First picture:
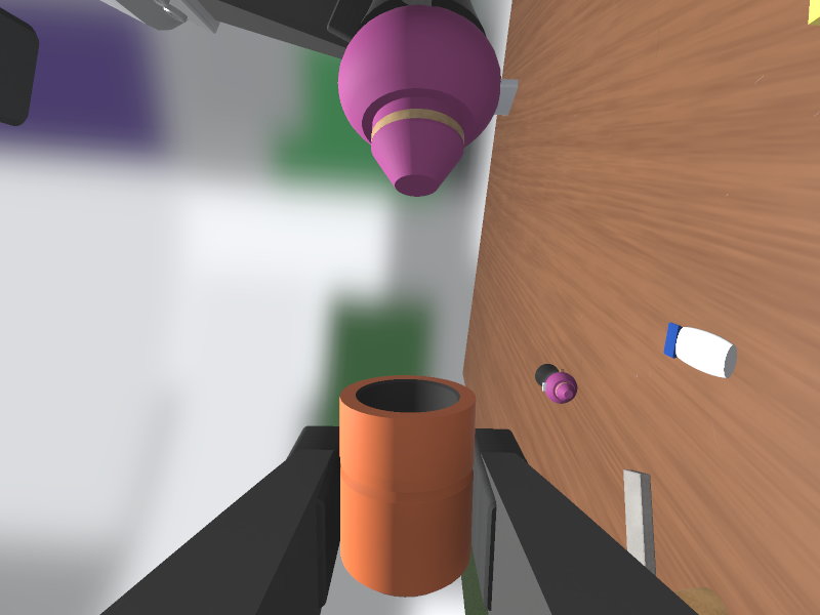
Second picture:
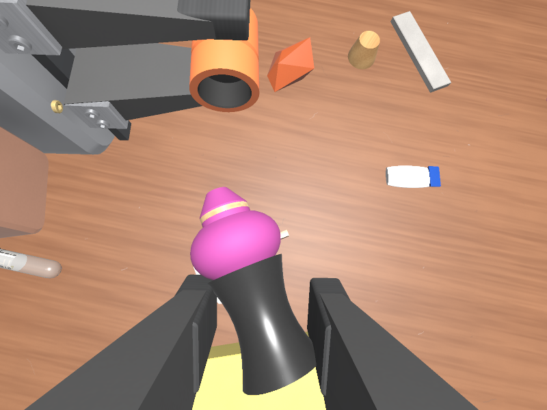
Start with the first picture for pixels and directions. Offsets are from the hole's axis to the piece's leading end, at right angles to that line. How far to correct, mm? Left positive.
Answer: 1 mm

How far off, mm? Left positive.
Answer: -1 mm

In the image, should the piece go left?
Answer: Yes

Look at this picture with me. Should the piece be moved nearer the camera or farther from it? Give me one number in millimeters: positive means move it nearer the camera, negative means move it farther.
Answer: -2 mm

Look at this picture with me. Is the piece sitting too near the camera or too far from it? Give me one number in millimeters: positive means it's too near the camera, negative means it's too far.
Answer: +2 mm

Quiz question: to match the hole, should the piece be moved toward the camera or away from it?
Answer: Away from it

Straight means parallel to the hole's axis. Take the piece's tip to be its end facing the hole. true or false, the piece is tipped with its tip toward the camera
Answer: true
